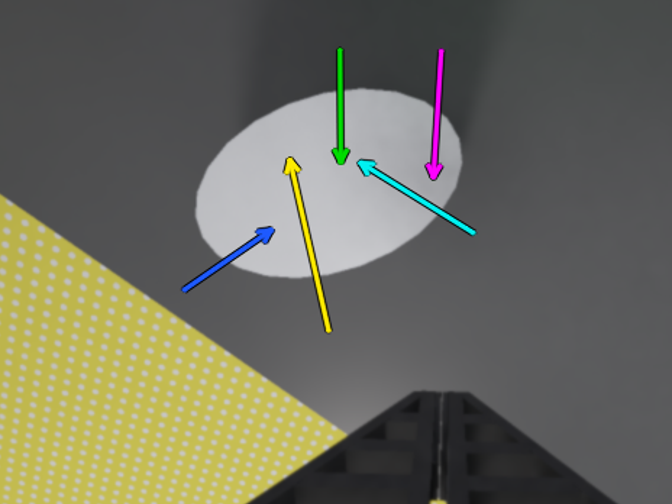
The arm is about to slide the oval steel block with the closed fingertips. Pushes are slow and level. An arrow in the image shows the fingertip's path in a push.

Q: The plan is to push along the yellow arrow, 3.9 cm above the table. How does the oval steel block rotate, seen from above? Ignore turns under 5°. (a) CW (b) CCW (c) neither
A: a
